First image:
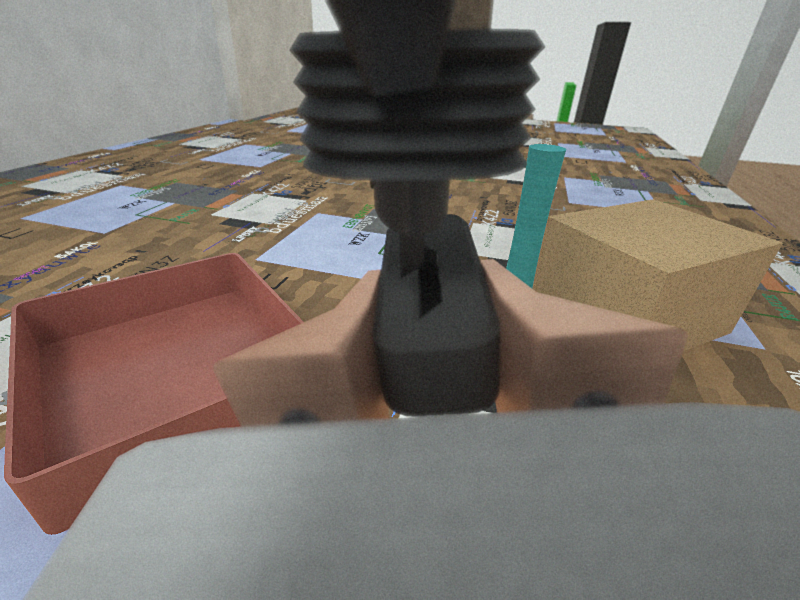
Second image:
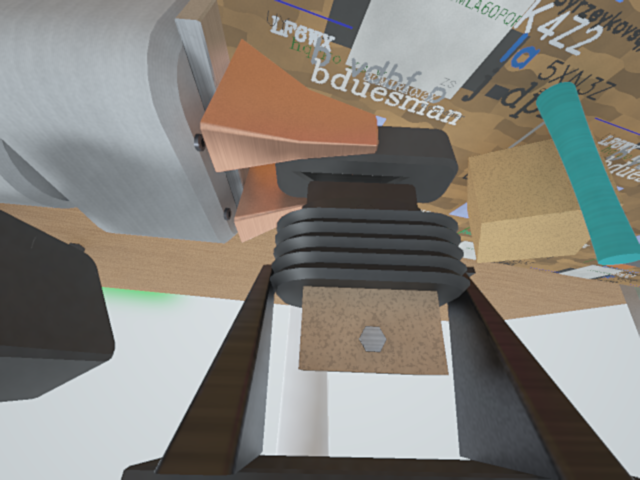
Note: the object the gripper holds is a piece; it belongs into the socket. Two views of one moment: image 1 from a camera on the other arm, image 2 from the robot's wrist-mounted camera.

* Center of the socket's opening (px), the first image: [428, 270]
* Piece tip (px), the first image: [409, 242]
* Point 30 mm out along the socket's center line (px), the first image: [415, 119]
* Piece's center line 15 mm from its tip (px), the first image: [410, 171]
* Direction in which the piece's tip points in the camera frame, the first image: [0.01, 0.85, 0.52]
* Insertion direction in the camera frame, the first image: [0.12, 0.85, 0.51]
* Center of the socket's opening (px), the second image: [349, 181]
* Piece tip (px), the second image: [360, 186]
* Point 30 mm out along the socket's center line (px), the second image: [353, 256]
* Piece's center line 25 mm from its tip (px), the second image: [362, 256]
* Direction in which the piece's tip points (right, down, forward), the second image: [0.04, -0.90, 0.43]
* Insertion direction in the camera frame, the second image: [0.02, -0.85, 0.53]
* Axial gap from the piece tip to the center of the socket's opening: 0.6 cm
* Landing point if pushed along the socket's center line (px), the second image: [359, 174]
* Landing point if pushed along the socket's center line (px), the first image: [412, 265]
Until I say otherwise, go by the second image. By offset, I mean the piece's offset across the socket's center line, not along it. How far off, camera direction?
3 mm too close to the camera.
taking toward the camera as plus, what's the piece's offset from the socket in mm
+3 mm
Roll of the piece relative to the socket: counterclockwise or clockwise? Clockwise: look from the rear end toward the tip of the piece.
Counterclockwise
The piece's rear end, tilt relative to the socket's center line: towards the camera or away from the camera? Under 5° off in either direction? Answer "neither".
Away
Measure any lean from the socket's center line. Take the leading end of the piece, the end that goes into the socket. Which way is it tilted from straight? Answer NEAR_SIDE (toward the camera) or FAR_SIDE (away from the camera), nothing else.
NEAR_SIDE
